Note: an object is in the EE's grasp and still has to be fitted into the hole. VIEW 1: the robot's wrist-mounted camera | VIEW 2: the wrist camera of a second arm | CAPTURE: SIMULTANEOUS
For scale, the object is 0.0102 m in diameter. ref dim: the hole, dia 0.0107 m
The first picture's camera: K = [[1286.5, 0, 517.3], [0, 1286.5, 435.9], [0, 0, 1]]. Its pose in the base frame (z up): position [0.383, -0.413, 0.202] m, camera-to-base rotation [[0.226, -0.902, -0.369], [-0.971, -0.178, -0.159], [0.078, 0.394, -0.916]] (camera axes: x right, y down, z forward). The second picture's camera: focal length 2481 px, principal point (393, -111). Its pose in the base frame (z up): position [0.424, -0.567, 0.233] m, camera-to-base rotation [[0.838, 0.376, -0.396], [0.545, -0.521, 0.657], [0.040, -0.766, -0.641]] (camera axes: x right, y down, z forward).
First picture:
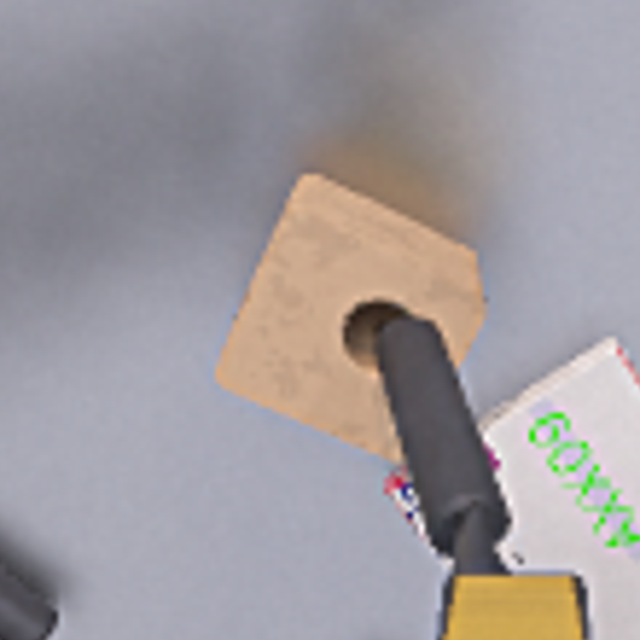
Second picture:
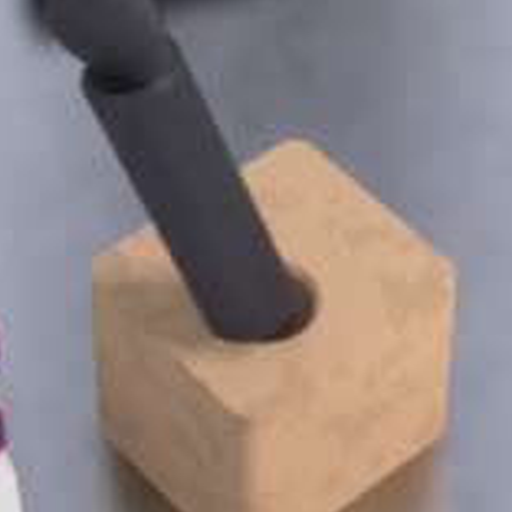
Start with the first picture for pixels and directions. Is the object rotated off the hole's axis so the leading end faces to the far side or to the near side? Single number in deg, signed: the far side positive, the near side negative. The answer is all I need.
-13.8
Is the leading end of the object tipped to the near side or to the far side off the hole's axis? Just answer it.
Near side
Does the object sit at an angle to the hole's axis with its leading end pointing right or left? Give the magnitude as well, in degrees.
11.0 degrees left
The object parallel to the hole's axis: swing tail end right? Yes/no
No
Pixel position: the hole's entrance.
(379, 338)
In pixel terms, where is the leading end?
(407, 342)
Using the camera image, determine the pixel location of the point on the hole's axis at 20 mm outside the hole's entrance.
(376, 389)
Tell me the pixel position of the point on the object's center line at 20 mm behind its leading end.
(435, 426)
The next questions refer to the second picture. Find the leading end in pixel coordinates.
(252, 308)
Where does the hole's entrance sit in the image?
(264, 299)
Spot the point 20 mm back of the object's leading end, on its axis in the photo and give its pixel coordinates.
(195, 195)
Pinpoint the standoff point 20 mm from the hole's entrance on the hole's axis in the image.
(265, 171)
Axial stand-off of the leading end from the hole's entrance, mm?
3 mm
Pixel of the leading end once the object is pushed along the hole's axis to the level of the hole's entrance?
(252, 326)
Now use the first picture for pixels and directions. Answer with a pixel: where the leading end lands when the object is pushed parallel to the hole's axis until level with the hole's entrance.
(407, 336)
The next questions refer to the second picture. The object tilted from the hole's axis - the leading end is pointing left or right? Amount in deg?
17.1 degrees right
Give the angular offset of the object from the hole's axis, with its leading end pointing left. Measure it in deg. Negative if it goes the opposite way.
-17.1
